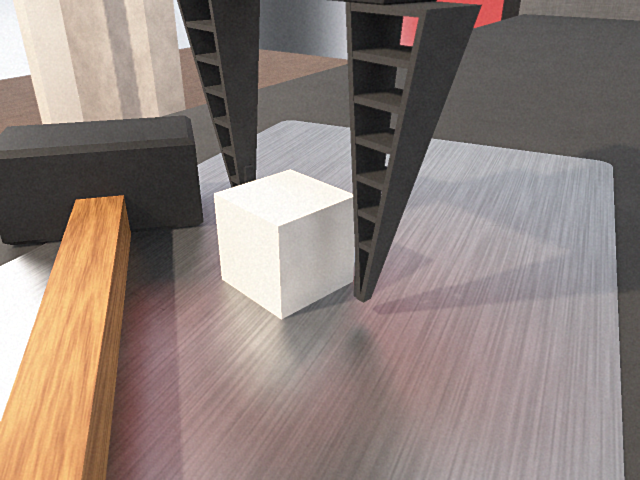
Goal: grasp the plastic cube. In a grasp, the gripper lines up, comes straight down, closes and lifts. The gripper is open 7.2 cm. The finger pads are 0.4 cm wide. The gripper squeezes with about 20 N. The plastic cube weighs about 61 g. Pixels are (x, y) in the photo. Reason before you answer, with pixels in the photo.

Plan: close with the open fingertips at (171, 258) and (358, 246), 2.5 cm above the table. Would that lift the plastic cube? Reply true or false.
Way in: clear.
The fingers overlap it by 1.6 cm from their tips.
They meet a corner or a slope.
That's too steep for friction to hold.
Answer: false
